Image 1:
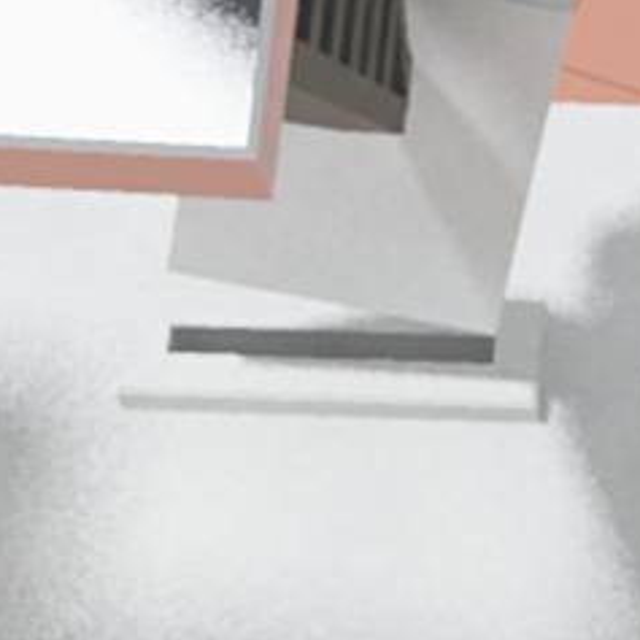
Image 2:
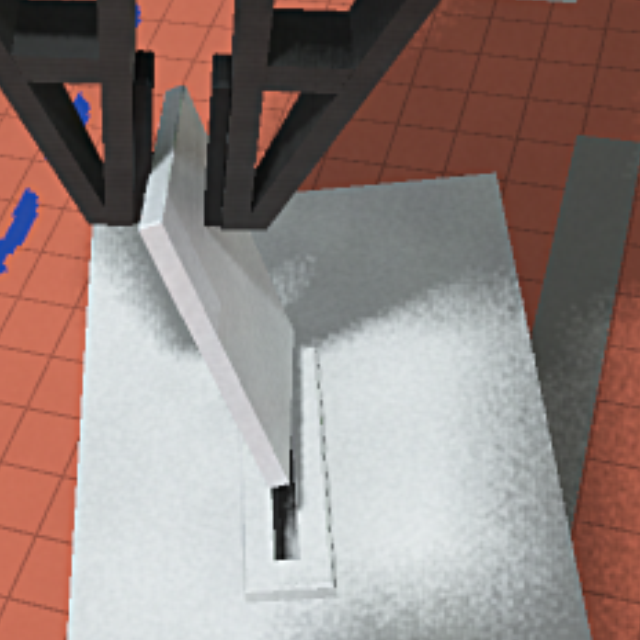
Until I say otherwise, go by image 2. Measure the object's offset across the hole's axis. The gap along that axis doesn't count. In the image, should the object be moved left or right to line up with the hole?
Left

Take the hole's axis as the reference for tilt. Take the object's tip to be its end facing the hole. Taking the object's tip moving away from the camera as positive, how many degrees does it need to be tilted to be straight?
15°

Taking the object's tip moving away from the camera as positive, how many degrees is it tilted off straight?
-15°

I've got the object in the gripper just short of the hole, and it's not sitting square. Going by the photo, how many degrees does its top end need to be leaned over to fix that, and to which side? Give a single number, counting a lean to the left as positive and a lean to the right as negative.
-14°

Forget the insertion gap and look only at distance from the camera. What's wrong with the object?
Too far from the camera.
